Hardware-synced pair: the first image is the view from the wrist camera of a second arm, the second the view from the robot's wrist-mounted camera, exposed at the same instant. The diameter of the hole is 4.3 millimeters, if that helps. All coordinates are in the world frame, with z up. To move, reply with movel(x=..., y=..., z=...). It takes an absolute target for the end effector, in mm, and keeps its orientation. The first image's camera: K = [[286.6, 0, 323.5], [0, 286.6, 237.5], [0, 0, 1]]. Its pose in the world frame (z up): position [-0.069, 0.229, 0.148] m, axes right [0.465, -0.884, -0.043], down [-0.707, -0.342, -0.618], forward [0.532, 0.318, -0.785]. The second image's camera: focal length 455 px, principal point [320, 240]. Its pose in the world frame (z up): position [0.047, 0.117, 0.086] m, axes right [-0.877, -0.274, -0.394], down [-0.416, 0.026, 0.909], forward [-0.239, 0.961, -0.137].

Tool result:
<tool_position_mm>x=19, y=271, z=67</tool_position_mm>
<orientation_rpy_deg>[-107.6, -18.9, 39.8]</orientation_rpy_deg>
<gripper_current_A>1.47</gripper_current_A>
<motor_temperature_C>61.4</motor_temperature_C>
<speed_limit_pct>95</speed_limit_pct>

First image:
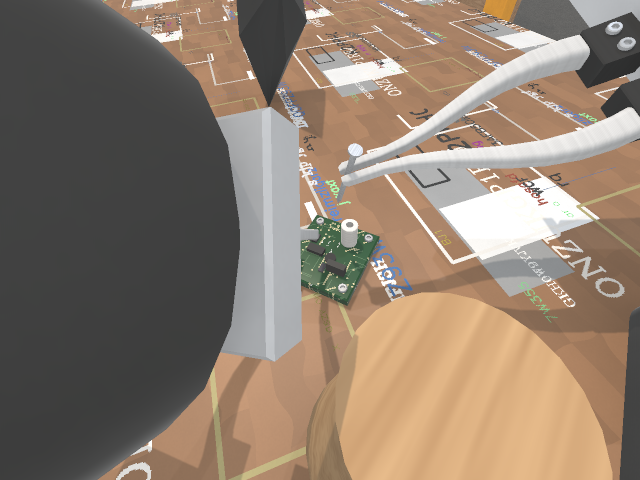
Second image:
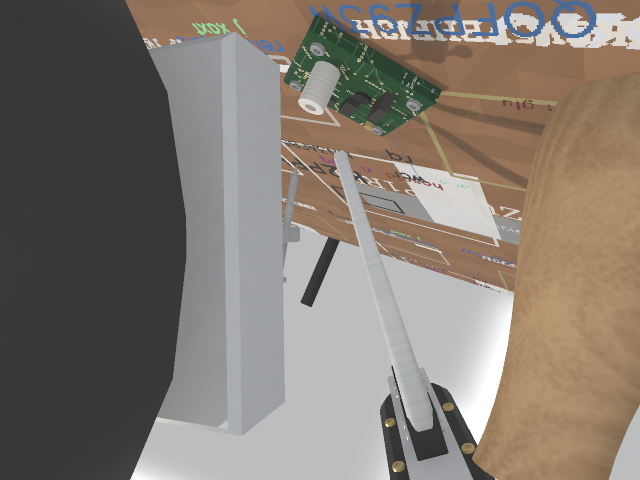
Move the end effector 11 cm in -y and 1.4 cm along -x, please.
movel(x=5, y=161, z=67)
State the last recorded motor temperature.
61.4 C
